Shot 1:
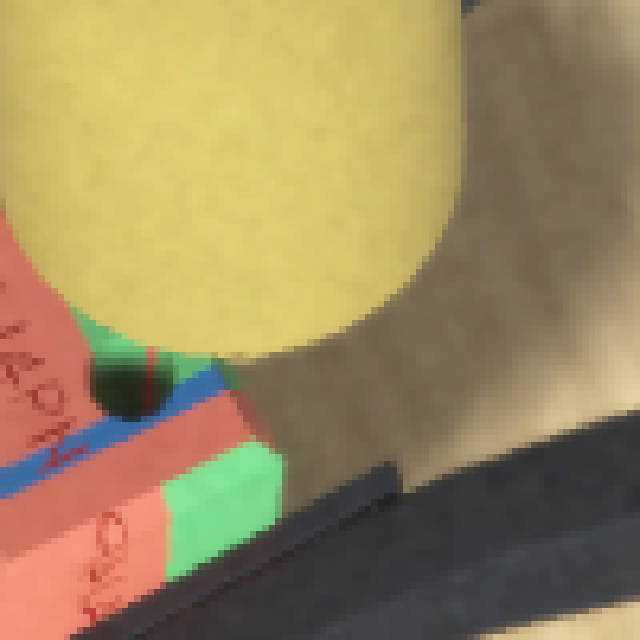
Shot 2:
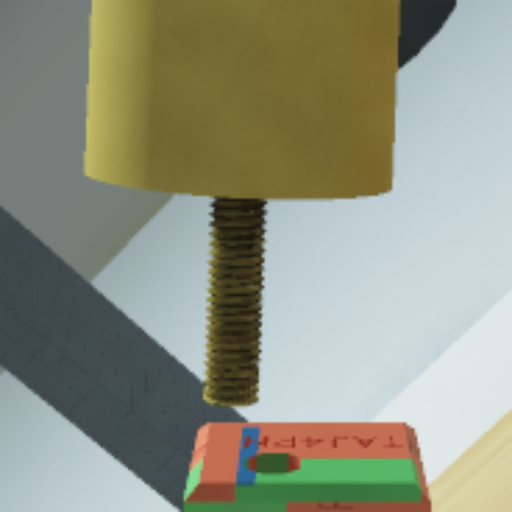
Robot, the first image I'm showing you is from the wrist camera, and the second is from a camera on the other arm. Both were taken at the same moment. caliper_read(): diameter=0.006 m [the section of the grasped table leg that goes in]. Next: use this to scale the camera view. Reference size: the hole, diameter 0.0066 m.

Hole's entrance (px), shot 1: (130, 376)
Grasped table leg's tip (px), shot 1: (239, 323)
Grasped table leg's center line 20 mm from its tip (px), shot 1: (231, 159)
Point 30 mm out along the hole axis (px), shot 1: (144, 143)
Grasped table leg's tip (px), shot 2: (230, 400)
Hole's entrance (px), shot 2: (273, 463)
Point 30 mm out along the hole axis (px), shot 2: (271, 192)
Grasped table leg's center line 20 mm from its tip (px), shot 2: (238, 207)
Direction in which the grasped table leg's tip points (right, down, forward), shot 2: [-0.06, 0.96, 0.29]
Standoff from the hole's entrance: 9.4 mm
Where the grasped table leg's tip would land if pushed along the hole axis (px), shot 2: (232, 483)
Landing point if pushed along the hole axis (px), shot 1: (233, 392)
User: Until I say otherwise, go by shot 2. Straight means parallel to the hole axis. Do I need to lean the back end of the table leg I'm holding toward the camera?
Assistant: Yes.
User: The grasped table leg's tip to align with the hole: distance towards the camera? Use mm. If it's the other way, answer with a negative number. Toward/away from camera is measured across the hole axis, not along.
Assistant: -5.8
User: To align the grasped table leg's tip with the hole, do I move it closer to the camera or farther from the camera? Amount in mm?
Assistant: 5.8 mm farther
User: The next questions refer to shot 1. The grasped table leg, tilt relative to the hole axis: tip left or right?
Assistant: Right
